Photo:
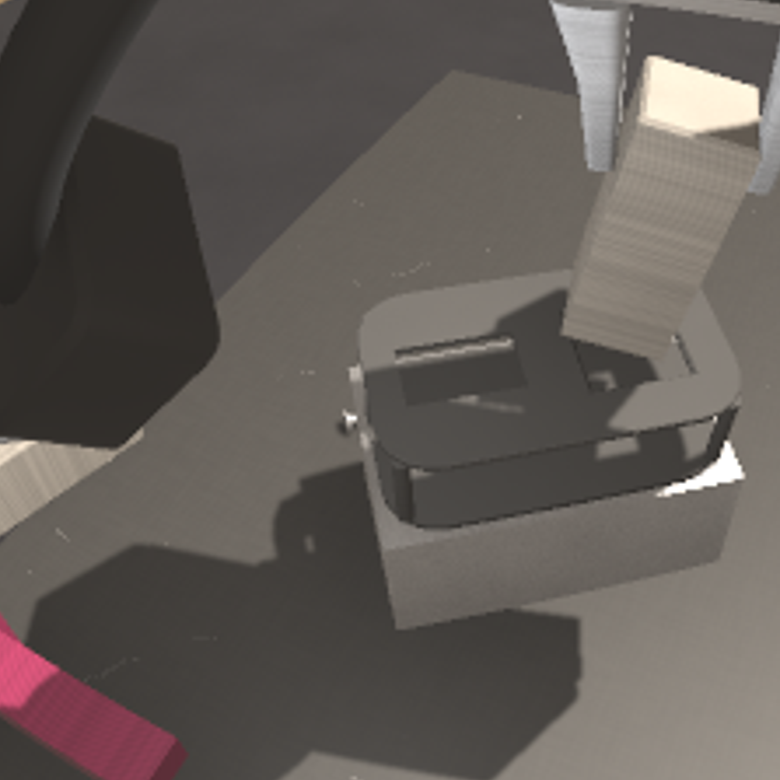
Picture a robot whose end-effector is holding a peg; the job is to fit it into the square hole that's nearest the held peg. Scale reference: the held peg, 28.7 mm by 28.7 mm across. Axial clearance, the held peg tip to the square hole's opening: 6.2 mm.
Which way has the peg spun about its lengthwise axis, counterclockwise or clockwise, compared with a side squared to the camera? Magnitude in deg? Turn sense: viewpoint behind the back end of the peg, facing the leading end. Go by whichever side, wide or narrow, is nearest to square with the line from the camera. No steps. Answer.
Counterclockwise, 11 deg
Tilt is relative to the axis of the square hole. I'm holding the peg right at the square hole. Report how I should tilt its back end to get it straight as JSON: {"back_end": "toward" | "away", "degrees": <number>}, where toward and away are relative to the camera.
{"back_end": "toward", "degrees": 2}
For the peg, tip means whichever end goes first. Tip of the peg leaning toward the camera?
Yes
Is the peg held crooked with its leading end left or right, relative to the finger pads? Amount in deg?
Left, 11 deg
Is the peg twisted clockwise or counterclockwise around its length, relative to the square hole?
Clockwise
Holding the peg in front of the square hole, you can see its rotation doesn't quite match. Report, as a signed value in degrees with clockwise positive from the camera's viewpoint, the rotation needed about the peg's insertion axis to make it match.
-24 degrees
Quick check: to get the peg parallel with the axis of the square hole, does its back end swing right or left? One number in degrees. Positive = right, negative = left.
-9
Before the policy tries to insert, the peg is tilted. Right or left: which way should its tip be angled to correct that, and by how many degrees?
Right, 9 degrees
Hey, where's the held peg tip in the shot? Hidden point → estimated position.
[615, 313]
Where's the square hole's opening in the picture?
[627, 340]
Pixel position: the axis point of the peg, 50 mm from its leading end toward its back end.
[670, 181]
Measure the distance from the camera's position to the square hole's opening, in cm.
27.6 cm
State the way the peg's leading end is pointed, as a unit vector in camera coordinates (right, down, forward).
[-0.22, 0.61, 0.76]
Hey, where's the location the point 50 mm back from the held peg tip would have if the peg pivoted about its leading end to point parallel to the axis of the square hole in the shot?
[640, 178]
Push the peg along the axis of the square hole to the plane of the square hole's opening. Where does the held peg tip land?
[613, 327]
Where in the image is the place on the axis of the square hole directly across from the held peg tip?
[630, 326]
